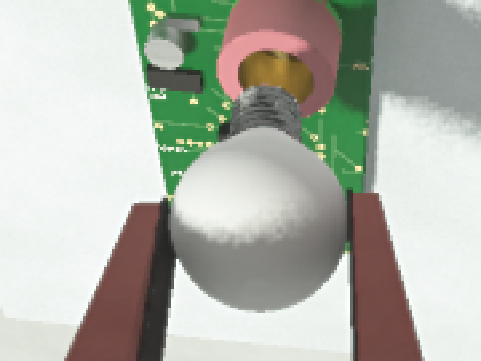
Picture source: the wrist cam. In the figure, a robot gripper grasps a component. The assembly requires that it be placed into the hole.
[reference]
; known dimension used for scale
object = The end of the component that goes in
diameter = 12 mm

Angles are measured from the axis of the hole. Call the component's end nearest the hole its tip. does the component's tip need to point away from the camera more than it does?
no
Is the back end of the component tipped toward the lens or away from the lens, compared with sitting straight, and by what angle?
Toward the lens, 10°
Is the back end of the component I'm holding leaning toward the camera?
Yes.
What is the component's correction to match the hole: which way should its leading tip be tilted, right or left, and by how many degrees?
Right, 5 degrees
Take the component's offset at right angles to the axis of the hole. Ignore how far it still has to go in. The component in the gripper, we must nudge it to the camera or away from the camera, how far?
To the camera, 2 mm.
